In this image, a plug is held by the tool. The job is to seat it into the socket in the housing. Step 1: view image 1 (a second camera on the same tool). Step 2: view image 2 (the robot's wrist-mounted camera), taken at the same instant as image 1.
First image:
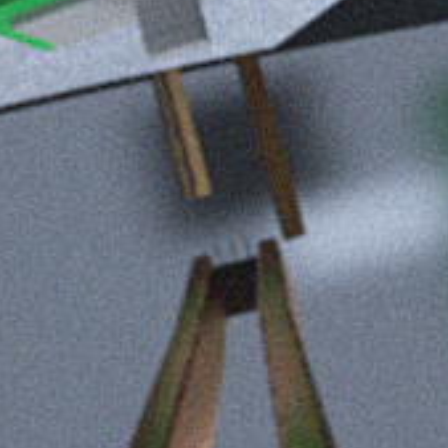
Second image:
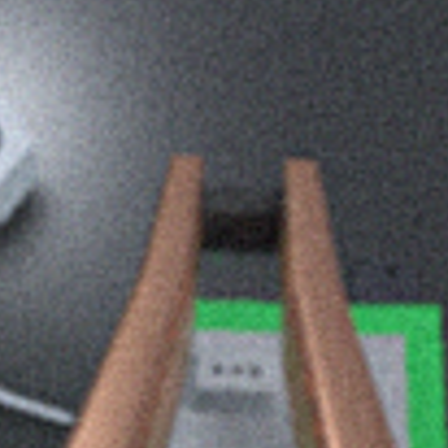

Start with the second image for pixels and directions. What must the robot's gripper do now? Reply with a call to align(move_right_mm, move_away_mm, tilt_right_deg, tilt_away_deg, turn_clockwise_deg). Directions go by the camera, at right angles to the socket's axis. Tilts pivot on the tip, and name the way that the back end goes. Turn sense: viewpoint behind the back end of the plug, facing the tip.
align(0.0, -0.1, 0, 0, 0)

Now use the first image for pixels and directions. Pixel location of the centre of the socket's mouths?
x=179, y=51

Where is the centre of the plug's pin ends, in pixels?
x=228, y=234

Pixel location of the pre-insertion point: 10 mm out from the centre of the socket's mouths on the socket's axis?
x=190, y=92

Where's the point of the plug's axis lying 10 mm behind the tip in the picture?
x=240, y=276

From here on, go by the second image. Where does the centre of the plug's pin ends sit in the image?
x=239, y=261

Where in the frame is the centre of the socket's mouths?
x=236, y=370

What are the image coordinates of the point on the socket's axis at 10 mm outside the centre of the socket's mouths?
x=236, y=349

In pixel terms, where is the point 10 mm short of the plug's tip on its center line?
x=241, y=229

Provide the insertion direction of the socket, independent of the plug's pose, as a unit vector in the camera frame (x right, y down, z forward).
[-0.01, 0.64, 0.77]

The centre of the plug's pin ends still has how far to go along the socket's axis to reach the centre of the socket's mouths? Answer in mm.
44.4 mm

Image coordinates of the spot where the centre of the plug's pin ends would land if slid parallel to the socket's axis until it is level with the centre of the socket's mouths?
x=236, y=370

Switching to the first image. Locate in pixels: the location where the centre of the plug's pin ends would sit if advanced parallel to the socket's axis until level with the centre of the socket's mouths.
x=180, y=51
